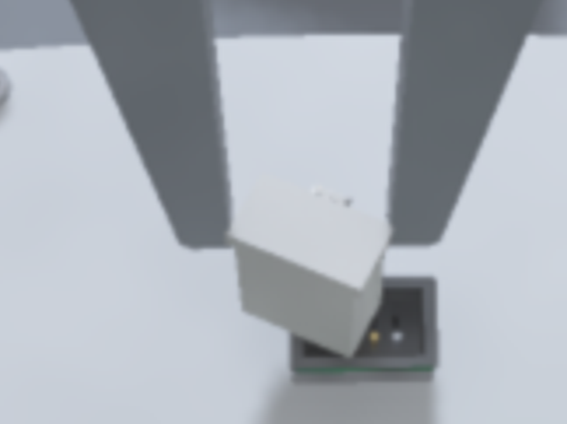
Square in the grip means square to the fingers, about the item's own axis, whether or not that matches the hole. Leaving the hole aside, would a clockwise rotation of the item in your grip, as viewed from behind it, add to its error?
Yes
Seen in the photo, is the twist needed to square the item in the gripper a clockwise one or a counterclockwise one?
It's a counterclockwise twist.
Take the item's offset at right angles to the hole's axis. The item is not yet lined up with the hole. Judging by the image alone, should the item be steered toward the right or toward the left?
Toward the right
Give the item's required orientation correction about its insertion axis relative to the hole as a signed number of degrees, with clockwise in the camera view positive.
-26°
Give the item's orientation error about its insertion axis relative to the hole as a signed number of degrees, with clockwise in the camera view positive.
26°
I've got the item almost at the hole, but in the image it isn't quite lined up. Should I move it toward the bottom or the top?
bottom
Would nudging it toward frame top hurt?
Yes
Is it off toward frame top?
Yes
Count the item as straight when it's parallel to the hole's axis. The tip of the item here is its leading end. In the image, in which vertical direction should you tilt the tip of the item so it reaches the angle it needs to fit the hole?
Up
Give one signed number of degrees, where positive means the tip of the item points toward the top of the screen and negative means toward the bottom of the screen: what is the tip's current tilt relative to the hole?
-14
